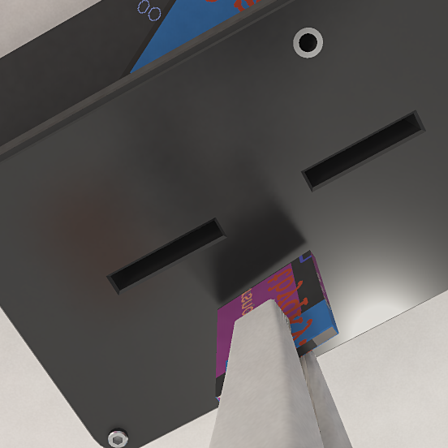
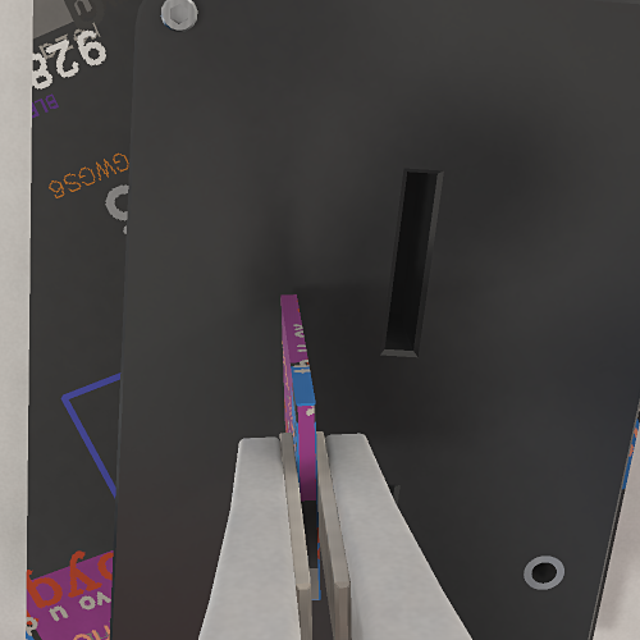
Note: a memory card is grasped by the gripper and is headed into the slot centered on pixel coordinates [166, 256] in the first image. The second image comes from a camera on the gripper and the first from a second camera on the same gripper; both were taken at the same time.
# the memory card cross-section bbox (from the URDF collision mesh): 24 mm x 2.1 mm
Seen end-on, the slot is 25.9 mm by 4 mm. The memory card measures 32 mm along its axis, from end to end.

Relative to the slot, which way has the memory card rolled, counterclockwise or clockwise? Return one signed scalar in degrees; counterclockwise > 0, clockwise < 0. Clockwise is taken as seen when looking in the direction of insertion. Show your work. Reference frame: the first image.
Across its leading end, its midline runs from (220, 312) to (312, 253)
Matched to the slot, that would run from (217, 307) to (315, 258)
So it's rolled about 6° counterclockwise
=> 6
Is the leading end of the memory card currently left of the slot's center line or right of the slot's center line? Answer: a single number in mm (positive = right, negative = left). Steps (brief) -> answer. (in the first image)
Leading end at (265, 283), slot at (166, 256)
Gap along the axis ≈ 2.8 mm
Pushed straight in, it lands at (264, 277)
Its miss has a component of 96.2 px right
Scale that way ≈ 4.59 px/mm
Offset = 96.2 / 4.59 = 21.0 mm
=> 21.0
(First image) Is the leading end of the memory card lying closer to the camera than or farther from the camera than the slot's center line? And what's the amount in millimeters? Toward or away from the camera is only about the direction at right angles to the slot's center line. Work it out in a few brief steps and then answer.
The first image: leading end at (265, 283), slot at (166, 256)
The second image: leading end at (291, 375), slot at (411, 265)
Let g be the gap along the axis, d the offset away from the first image's camera, and s the offset to the right in the first image
s ≈ 21.0 mm
In the first image it looks 3.5 mm out along the axis: 0.38 g + 0.91 d - 0.17 s = 3.5
In the second image it looks 7.8 mm out along the axis: 0.41 g - 0.73 d + 0.55 s = 7.8
Solving: g = 2.7 mm, d = 6.6 mm
=> Farther, 6.6 mm
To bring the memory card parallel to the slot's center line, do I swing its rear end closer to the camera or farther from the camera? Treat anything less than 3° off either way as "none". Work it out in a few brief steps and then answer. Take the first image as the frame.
Leading end at (265, 283)
10 mm back along its center line: (268, 305)
If it were straight, that would be at (270, 304)
The difference has a component of 0.9 px farther from the camera
At about 4.54 px/mm, that's 0.9 / 4.54 = 0.2 mm
Its rear end leans asin(0.2 / 10) = 1° that way, so its leading end points closer to the camera
=> none
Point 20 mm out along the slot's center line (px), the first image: (162, 297)
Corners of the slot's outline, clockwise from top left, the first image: (109, 277), (214, 221), (223, 236), (119, 291)
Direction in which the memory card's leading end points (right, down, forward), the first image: [-0.01, -0.27, 0.96]
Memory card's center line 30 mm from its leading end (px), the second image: (307, 495)
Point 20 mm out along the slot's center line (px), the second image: (438, 331)
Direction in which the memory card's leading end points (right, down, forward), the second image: [-0.01, -0.27, 0.96]
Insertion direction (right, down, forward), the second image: [0.00, -0.31, 0.95]
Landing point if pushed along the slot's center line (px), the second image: (290, 366)
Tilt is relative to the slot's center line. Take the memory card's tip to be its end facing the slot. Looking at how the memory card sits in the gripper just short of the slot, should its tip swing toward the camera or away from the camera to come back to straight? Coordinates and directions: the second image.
Its tip should swing 3° toward the camera.
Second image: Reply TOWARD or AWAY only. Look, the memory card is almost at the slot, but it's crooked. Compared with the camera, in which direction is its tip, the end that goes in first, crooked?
AWAY
